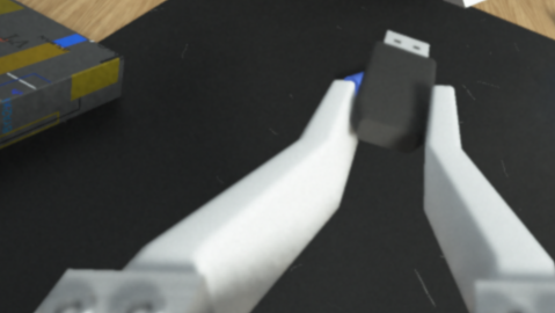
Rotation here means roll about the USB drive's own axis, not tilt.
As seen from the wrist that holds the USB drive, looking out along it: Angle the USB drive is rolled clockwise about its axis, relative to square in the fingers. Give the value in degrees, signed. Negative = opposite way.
17
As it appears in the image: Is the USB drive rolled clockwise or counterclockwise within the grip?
clockwise
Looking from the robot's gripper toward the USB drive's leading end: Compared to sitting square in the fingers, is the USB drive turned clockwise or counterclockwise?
clockwise
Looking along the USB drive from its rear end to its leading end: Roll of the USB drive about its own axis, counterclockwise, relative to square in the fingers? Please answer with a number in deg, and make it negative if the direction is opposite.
-17
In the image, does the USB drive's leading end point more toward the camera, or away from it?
away
